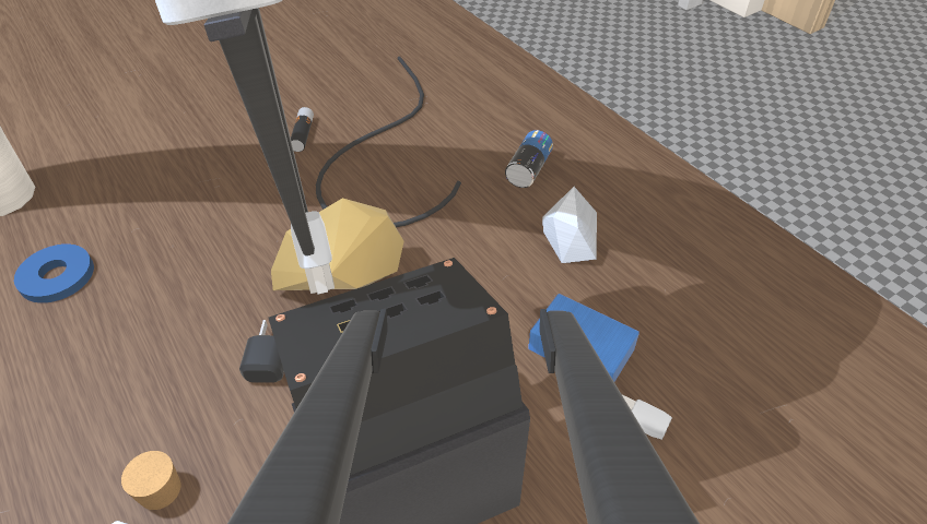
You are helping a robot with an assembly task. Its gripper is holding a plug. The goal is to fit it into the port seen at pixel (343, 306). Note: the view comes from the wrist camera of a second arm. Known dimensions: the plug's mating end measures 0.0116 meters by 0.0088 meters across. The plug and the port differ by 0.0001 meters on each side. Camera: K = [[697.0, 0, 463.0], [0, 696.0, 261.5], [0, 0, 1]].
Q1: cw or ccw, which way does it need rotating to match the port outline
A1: ccw

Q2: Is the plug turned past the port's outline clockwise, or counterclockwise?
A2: clockwise

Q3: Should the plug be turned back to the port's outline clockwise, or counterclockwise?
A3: counterclockwise

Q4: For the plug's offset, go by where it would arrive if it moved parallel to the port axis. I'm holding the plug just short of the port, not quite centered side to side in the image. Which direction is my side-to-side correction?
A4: Rightward.

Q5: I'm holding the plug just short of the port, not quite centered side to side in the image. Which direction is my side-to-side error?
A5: Leftward.

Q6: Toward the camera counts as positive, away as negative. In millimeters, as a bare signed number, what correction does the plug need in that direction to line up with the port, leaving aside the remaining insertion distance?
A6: 12
